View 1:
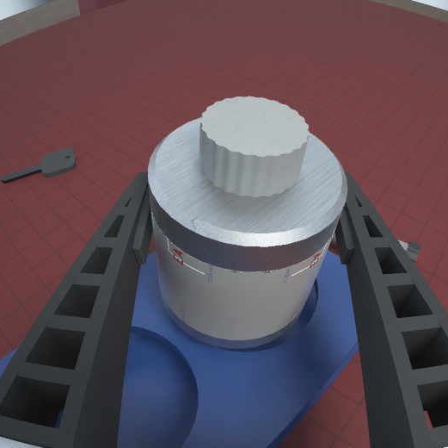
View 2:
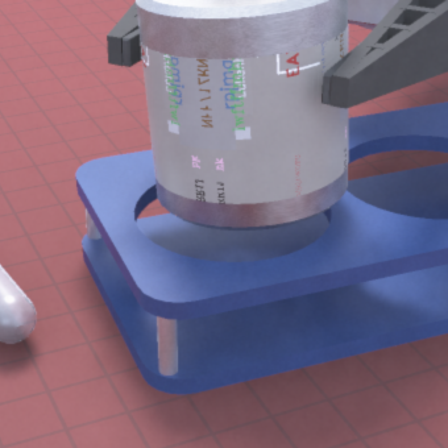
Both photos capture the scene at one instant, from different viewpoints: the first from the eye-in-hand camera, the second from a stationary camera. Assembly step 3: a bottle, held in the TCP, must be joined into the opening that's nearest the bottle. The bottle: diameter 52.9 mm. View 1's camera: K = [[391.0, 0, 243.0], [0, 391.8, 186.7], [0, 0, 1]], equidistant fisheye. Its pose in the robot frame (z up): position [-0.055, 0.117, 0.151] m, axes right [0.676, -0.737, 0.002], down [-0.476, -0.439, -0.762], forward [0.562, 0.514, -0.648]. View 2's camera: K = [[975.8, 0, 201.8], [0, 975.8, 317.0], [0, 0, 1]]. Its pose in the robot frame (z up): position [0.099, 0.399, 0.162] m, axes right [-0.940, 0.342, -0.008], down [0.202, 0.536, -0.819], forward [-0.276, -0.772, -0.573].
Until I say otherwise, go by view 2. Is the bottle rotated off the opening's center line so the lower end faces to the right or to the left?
Right
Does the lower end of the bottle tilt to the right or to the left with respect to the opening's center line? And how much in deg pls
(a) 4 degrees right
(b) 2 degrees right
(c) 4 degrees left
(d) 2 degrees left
a
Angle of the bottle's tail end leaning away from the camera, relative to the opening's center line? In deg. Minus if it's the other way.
4
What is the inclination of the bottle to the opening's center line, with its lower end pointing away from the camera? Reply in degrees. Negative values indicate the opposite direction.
-4
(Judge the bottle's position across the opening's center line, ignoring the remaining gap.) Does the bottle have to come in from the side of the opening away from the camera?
Yes
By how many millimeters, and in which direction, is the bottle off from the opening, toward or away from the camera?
0.9 mm away from the camera
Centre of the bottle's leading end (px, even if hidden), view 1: (233, 284)
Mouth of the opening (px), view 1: (245, 286)
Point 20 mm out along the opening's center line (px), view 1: (245, 252)
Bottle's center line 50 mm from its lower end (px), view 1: (247, 181)
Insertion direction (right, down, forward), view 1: [0.00, 0.76, 0.65]
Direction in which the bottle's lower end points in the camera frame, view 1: [-0.10, 0.74, 0.67]
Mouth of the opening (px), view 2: (232, 210)
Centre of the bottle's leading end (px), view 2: (252, 191)
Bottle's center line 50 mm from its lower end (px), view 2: (242, 9)
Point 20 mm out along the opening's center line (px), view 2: (233, 144)
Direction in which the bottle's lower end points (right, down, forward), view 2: [0.08, 0.85, 0.51]
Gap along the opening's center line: 5.4 mm
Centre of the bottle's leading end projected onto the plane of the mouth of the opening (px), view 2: (251, 208)
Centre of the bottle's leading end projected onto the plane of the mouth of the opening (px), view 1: (233, 293)
